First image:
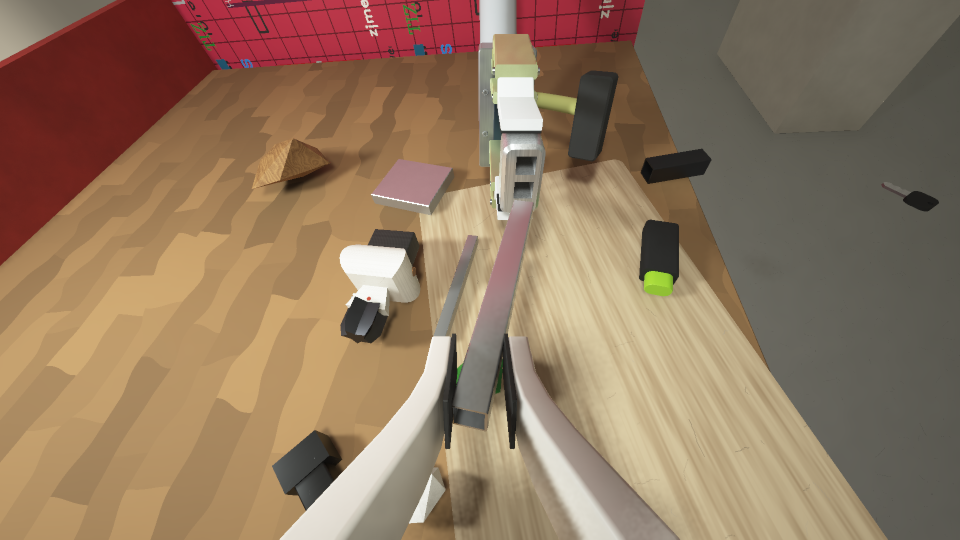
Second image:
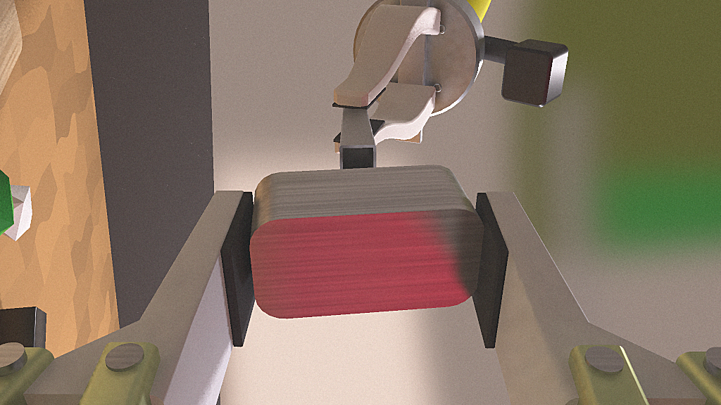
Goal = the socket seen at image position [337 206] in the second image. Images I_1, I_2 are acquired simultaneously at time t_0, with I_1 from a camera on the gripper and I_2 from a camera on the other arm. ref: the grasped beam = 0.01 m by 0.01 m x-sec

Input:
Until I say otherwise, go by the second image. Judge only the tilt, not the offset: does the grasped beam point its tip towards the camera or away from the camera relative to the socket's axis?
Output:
towards

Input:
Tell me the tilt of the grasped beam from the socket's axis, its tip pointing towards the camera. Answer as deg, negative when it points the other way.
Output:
14

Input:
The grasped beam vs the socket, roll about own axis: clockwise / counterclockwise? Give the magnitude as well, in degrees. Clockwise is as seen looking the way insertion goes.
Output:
0°

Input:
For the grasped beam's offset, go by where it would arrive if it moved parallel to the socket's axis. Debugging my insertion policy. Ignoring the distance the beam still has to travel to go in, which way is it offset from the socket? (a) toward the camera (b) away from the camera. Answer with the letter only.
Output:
b

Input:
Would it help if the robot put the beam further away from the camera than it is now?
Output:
No

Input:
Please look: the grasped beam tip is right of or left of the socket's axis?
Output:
right

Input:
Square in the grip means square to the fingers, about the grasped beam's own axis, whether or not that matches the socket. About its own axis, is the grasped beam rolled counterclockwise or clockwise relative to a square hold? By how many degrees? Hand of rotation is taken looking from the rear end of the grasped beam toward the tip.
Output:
clockwise, 1°
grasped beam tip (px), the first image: (523, 210)
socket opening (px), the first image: (523, 190)
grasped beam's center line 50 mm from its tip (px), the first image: (506, 274)
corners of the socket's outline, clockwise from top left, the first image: (514, 182), (533, 182), (531, 198), (513, 198)
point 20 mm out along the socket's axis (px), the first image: (526, 211)
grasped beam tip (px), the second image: (358, 163)
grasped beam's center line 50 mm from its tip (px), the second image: (356, 134)
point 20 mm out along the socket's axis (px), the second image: (330, 168)
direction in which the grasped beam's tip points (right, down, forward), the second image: [0.02, 0.27, -0.96]
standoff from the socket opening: 30 mm
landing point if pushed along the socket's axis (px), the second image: (372, 218)
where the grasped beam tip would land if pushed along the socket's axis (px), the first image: (518, 177)
